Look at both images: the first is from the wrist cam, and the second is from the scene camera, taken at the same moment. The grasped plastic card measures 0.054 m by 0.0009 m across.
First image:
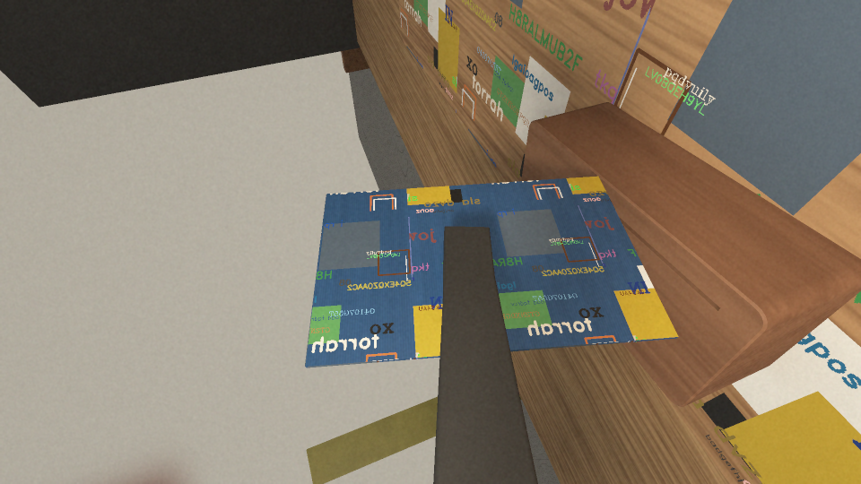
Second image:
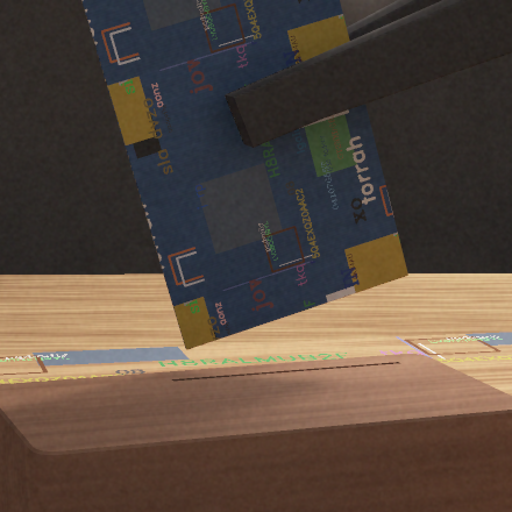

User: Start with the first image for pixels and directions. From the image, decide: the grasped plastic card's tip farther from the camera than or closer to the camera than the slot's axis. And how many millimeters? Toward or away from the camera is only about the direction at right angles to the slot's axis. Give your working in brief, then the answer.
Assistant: The first image: leading end at [632, 244], slot at [642, 240]
The second image: leading end at [298, 312], slot at [289, 371]
Let g be the gap along the axis, d the offset away from the first image's camera, and s the offset downward in the first image
s ≈ 0.2 mm
In the first image it looks 2.8 mm out along the axis: 0.77 g + 0.64 d = 2.8
In the second image it looks 13.4 mm out along the axis: 0.97 g - 0.23 d - 0.04 s = 13.4
Solving: g = 11.6 mm, d = -9.5 mm
So: 9.5 mm closer
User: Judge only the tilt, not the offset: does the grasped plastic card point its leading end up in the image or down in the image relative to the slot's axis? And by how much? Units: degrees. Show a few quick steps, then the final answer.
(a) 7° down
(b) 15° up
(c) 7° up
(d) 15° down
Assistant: Leading end at [632, 244]
50 mm back along its center line: [451, 257]
If it were straight, that would be at [466, 303]
The difference has a component of 49.5 px up in the image
At about 3.88 px/mm, that's 49.5 / 3.88 = 12.8 mm
Its rear end leans asin(12.8 / 50) = 15° that way, so its leading end points down in the image
So: d
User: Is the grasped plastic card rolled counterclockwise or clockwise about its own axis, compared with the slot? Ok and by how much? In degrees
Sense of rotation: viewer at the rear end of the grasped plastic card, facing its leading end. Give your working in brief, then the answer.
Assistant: Across its leading end, its midline runs from [600, 180] to [675, 332]
Matched to the slot, that would run from [597, 188] to [682, 325]
So it's rolled about 7° clockwise
So: 7° clockwise
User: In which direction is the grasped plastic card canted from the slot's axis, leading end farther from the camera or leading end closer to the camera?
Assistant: Closer
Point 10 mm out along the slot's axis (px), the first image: [615, 250]
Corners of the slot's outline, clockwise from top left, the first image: [589, 189], [717, 305], [714, 308], [588, 192]
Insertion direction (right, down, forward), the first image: [0.93, -0.29, 0.21]
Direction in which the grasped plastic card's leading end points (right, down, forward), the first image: [1.00, -0.07, 0.03]
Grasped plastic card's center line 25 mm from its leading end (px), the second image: [269, 207]
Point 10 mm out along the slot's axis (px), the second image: [289, 327]
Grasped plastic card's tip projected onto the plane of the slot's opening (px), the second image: [297, 361]
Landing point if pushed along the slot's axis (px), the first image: [666, 233]
